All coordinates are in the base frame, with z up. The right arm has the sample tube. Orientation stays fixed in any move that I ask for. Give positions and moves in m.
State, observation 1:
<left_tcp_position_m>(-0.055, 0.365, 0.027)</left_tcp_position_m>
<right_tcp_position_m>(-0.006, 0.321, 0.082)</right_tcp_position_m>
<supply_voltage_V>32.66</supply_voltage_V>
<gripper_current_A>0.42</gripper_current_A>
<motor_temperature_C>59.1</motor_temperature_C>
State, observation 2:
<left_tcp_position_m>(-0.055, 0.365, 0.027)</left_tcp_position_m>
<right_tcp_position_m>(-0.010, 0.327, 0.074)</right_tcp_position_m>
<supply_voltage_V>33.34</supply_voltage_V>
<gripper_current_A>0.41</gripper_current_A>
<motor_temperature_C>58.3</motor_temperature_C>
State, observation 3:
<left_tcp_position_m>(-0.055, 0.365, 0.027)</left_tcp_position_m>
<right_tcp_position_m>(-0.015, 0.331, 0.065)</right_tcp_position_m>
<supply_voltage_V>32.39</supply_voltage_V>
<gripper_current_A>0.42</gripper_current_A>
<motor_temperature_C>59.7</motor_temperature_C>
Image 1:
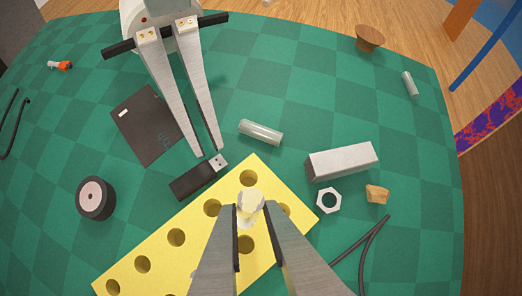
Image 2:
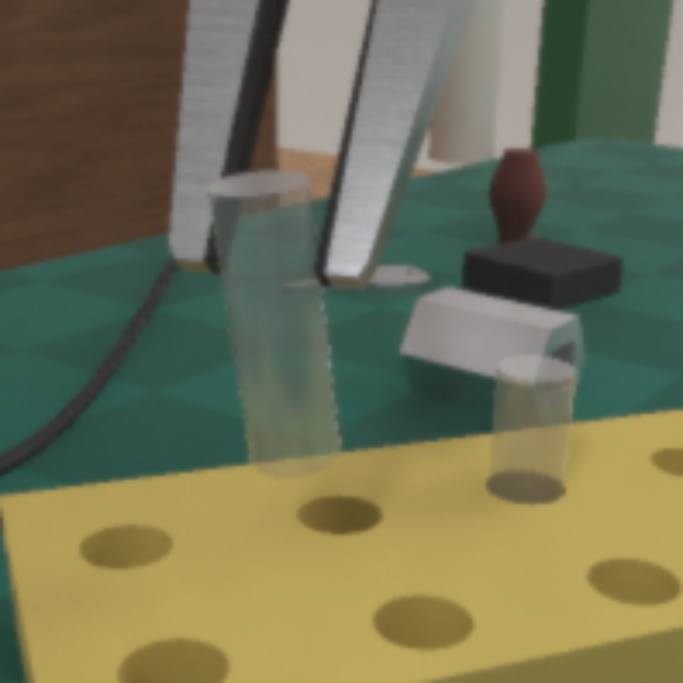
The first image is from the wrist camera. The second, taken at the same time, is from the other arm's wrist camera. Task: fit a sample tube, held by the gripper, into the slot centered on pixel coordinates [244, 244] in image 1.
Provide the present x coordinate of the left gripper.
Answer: -0.055
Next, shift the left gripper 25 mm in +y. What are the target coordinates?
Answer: (-0.055, 0.390, 0.027)
